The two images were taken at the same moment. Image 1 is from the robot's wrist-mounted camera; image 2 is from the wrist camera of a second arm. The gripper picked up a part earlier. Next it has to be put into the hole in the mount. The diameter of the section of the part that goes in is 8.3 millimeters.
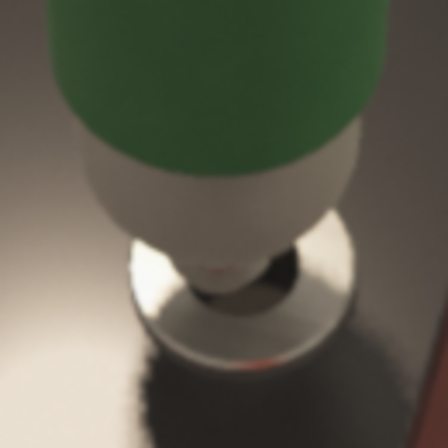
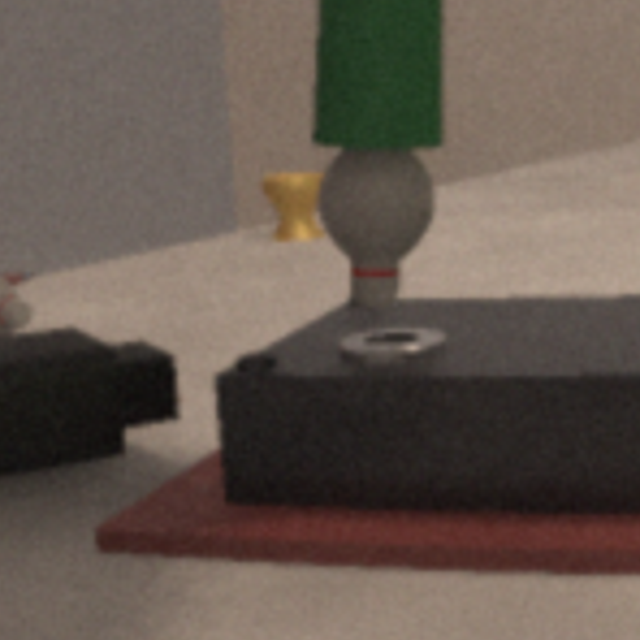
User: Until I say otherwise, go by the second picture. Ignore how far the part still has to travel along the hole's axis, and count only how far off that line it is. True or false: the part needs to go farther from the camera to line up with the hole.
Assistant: False

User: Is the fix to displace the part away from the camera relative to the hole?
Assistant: No

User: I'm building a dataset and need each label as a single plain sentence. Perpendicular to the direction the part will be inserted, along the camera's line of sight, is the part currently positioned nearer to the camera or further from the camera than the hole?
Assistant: It is positioned further from the camera.

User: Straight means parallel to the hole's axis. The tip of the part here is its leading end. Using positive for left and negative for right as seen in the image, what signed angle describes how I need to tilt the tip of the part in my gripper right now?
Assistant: -5°

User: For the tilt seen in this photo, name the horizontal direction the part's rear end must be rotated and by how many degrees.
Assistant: Left, 5°

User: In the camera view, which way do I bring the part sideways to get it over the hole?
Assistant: To the right

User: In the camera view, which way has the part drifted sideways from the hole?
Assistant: To the left

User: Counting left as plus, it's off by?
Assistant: 3 mm
